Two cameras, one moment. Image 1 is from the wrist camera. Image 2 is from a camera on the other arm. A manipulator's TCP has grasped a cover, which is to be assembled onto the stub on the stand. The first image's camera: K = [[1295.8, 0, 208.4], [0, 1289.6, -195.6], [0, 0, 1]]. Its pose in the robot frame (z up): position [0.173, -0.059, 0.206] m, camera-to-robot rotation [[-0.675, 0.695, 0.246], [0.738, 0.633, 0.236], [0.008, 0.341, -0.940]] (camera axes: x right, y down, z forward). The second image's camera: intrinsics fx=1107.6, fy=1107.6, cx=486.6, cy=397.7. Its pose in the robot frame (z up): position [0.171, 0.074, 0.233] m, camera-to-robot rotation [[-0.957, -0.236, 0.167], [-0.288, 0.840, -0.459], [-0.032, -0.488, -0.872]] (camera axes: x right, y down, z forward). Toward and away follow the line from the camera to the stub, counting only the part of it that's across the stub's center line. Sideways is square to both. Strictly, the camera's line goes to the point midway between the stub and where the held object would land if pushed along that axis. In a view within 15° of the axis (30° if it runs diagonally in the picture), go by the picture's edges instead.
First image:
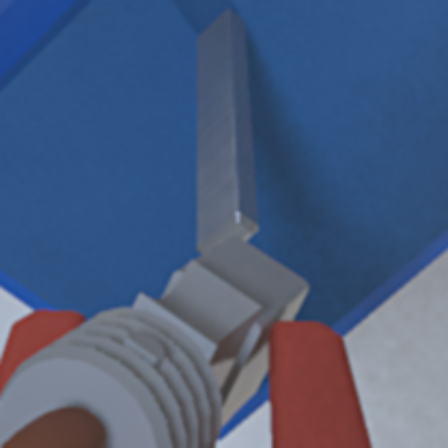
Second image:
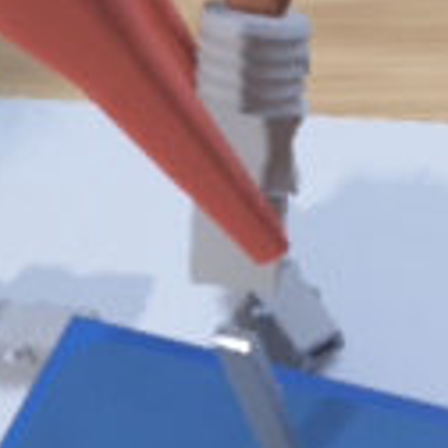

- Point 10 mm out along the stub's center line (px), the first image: [230, 312]
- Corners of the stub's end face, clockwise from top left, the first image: [202, 253], [238, 220], [253, 232], [217, 264]
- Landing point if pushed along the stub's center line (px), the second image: [257, 331]

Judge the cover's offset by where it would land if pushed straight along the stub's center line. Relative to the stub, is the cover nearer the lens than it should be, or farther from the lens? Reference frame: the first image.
Nearer

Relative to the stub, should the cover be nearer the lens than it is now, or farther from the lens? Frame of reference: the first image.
Farther
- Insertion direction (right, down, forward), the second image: [0.03, 0.49, 0.87]
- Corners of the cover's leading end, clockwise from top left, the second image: [195, 257], [281, 268], [277, 295], [186, 283]

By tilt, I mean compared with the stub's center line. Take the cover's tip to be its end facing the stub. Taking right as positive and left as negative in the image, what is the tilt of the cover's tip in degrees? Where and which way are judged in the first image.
20°

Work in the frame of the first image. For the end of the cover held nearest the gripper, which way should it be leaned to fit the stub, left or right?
right
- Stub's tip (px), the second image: [233, 334]
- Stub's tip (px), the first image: [227, 242]
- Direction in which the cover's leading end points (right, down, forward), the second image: [-0.18, 0.85, 0.50]
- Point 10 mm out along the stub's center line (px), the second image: [216, 295]
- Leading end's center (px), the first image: [244, 312]
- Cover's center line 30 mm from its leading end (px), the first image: [103, 429]

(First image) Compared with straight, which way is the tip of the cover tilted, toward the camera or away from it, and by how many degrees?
Away from the camera, 27°

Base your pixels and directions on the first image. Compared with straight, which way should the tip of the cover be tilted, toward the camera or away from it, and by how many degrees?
Toward the camera, 27°
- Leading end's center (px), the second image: [235, 275]
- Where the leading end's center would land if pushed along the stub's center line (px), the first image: [239, 215]
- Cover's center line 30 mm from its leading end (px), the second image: [253, 53]

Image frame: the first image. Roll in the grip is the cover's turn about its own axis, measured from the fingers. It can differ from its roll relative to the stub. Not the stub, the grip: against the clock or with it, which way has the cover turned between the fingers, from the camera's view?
with

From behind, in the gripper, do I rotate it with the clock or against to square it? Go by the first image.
against

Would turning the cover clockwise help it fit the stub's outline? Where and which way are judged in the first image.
Yes.

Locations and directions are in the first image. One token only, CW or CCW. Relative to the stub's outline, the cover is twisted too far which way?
CCW
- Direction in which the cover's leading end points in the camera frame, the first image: [0.35, 0.09, 0.93]

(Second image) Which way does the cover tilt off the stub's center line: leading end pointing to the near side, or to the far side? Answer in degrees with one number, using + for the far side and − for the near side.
-24

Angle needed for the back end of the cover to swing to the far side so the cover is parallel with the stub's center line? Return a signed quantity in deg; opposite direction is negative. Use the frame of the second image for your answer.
-24
